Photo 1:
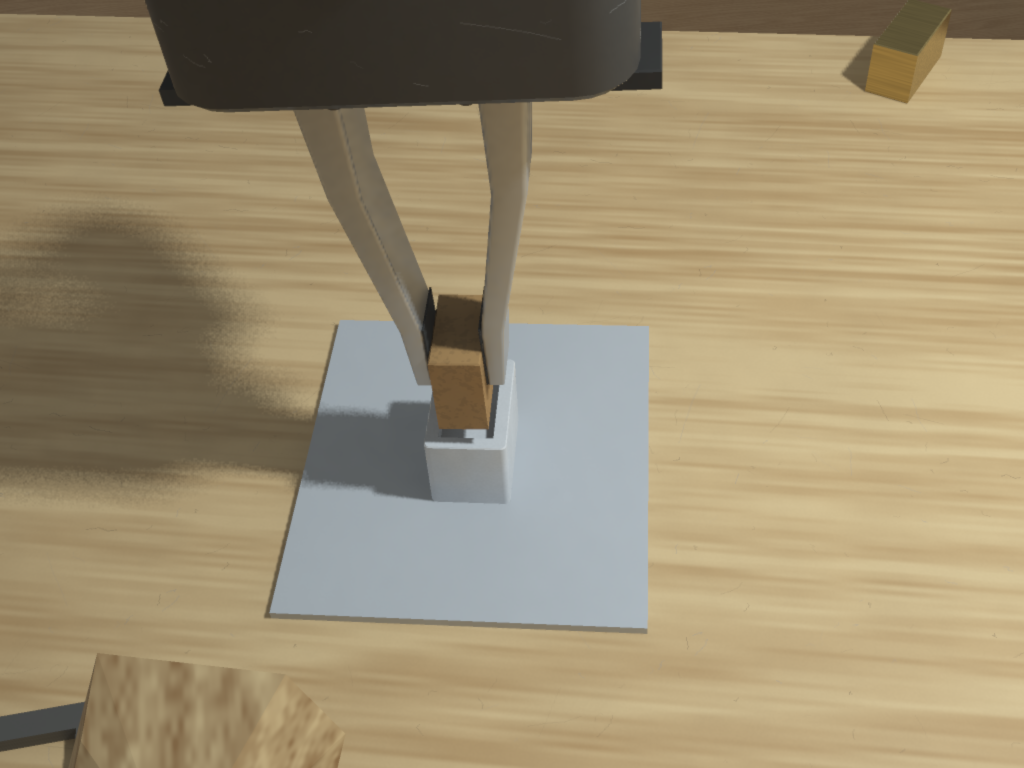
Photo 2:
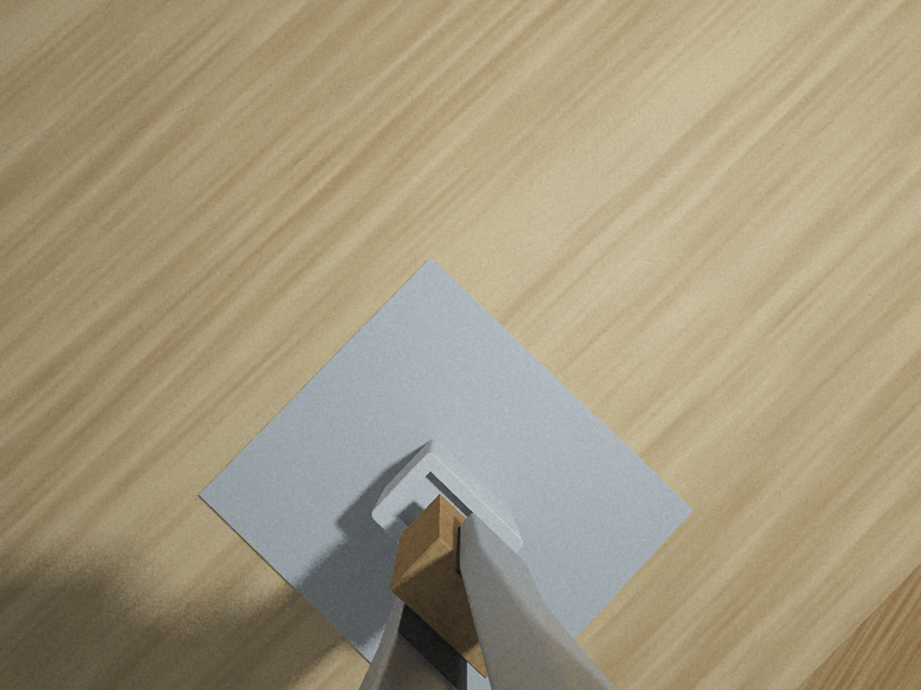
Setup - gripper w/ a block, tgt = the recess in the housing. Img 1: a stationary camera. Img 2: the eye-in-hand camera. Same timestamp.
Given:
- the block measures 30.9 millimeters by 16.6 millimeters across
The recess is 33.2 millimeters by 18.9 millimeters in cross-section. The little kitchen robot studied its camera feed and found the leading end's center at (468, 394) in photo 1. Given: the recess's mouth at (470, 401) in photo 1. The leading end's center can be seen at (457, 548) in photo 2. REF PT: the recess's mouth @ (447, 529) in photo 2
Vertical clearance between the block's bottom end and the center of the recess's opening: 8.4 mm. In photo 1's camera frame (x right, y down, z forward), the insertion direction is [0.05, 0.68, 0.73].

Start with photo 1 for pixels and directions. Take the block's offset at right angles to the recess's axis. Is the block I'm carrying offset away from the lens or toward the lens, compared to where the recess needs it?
It's offset toward the lens.
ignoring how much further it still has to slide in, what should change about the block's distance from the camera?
make it farther
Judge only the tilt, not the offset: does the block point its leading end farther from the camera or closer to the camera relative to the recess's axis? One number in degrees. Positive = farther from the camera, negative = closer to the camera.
+2
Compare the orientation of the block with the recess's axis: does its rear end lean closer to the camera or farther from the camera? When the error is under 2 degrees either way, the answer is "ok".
closer
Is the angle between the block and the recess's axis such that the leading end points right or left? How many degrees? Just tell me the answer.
right, 1 degree
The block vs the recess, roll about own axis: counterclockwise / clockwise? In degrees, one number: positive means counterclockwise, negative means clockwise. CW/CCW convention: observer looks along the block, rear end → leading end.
0
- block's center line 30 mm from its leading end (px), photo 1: (459, 335)
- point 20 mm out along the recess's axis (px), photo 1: (466, 362)
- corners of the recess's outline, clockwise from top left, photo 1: (448, 366), (501, 367), (493, 438), (438, 437)
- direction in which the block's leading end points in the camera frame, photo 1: [0.07, 0.64, 0.76]
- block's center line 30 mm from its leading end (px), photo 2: (461, 601)
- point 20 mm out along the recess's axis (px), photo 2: (446, 553)
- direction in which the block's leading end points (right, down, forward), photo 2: [-0.04, -0.01, 1.00]
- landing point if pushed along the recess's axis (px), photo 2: (457, 538)
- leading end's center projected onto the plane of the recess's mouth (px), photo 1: (469, 410)
